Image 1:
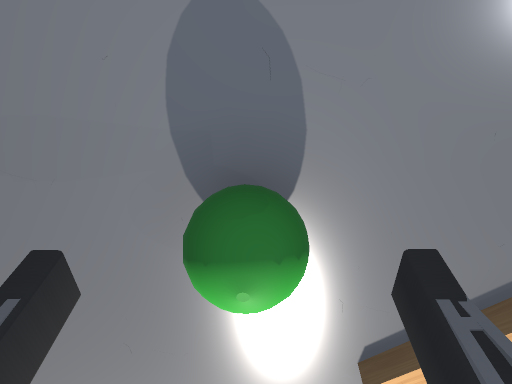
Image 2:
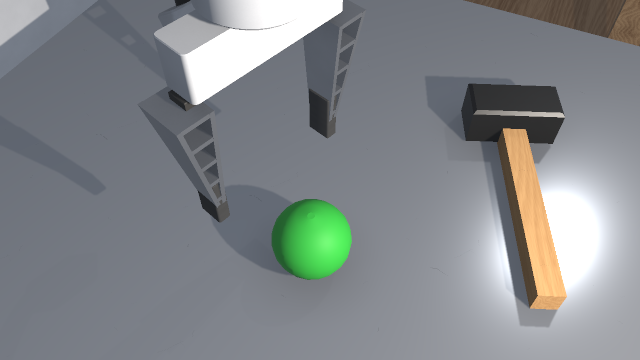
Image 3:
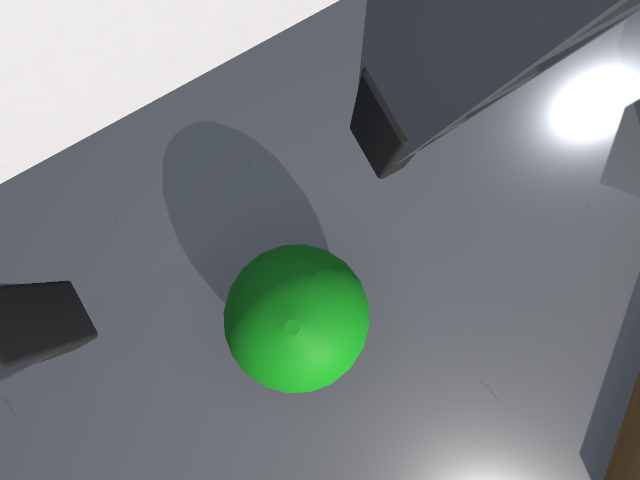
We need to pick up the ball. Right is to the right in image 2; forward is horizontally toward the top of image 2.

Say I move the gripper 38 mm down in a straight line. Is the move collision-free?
Yes
